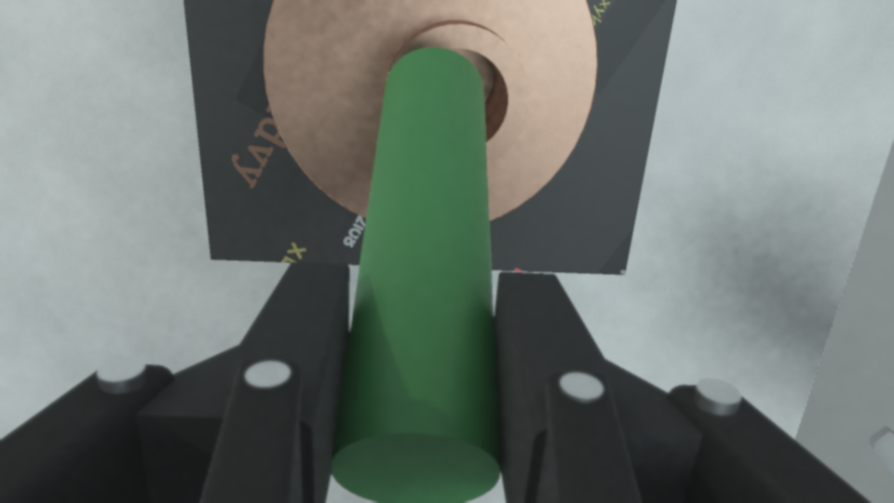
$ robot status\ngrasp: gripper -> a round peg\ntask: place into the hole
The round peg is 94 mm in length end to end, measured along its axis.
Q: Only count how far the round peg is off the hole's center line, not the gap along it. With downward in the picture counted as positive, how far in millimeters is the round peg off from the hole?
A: -5.4 mm
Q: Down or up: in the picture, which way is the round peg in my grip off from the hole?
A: up
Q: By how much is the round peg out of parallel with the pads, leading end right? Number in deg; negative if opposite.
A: 1
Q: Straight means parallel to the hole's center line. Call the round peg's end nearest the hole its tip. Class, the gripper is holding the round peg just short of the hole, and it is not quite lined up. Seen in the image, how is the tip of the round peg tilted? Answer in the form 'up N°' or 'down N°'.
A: up 22°
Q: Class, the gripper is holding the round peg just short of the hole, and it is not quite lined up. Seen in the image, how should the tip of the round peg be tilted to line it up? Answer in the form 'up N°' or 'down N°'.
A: down 22°
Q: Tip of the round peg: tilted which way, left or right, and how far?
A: 2° to the right
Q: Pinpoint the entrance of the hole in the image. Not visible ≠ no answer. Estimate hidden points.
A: (456, 102)
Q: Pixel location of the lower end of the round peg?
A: (434, 92)
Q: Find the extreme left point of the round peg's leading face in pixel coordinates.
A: (385, 91)
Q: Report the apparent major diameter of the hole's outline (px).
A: 105 px
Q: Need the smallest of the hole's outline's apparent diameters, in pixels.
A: 102 px
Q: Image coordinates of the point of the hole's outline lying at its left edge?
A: (405, 102)
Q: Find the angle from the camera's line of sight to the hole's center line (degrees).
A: 11°
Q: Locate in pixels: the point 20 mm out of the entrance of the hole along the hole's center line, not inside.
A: (460, 119)
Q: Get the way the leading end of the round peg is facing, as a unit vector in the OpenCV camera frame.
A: [0.02, -0.73, 0.68]
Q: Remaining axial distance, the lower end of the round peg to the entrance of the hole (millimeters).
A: Hard to tell from nearly end-on: roughly 4 to 23 mm. A side view would settle it.
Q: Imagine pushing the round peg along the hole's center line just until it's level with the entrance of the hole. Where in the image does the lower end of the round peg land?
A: (433, 81)
